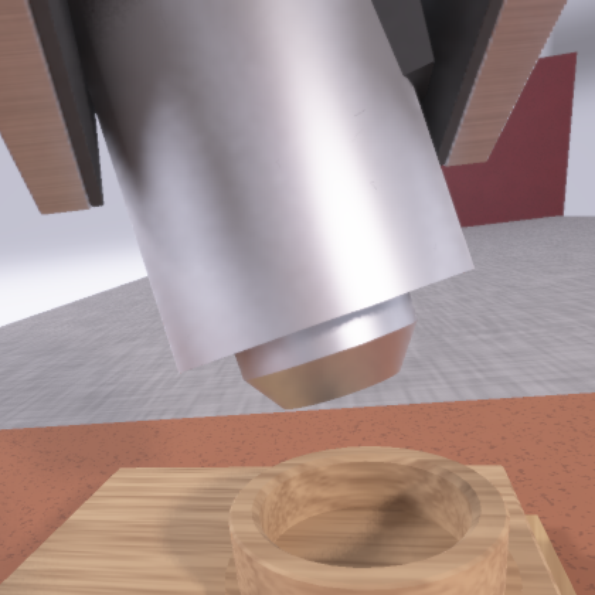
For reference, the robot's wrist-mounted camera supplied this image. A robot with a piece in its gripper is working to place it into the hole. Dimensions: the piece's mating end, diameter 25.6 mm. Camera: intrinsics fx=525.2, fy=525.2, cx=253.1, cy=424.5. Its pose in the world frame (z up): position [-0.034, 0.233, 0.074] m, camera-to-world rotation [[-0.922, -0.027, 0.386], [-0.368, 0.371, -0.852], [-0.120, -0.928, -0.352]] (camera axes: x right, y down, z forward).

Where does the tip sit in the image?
(340, 388)
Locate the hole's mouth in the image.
(361, 499)
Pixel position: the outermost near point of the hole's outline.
(366, 562)
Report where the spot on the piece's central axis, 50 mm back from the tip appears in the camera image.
(222, 29)
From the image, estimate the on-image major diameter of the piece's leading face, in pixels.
123 px
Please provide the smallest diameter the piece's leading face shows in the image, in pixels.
15 px
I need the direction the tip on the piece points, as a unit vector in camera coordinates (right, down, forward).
[0.33, 0.93, 0.14]
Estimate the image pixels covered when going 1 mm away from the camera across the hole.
3.5
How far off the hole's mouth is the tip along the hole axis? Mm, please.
14.4 mm
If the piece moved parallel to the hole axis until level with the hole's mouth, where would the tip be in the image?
(346, 477)
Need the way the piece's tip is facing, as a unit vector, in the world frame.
[-0.28, 0.11, -0.95]
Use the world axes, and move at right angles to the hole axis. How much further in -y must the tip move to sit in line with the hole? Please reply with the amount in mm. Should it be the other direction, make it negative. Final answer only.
-6.4
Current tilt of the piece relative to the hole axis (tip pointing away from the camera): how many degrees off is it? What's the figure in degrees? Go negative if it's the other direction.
-10
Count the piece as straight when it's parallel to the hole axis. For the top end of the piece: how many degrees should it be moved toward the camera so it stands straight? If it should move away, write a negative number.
+10°
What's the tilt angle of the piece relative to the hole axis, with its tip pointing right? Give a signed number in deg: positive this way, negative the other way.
14
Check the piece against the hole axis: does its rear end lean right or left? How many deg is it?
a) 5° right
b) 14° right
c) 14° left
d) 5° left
c
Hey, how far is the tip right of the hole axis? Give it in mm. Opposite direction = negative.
-2.0
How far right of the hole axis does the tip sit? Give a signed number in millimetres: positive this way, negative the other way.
-2.0
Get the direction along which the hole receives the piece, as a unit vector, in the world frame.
[0.00, 0.00, -1.00]
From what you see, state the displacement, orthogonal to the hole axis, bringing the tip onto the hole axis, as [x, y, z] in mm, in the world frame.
[-3.6, 6.4, 0.0]
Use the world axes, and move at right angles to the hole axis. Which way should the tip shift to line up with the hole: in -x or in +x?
-x
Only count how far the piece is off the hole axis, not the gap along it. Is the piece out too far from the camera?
Yes
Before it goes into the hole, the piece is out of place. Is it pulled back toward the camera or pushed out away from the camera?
Pushed out
